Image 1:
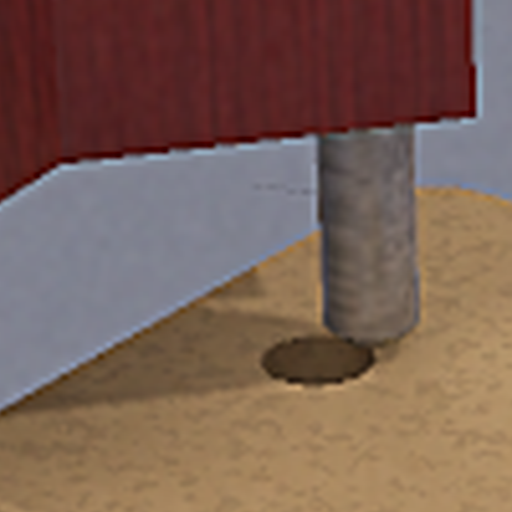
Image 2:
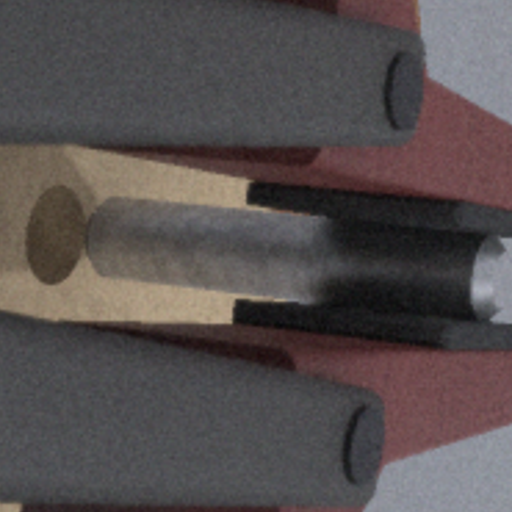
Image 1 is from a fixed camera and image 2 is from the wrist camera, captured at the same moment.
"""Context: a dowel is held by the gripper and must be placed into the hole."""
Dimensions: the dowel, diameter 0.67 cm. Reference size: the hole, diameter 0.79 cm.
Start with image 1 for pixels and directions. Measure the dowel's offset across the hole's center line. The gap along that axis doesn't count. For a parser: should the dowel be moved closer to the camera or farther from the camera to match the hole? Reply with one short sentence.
It should be moved closer to the camera.
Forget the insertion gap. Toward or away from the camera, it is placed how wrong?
Too far away from the camera
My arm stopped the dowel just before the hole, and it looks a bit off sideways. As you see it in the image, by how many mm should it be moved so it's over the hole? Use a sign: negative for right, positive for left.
+4 mm
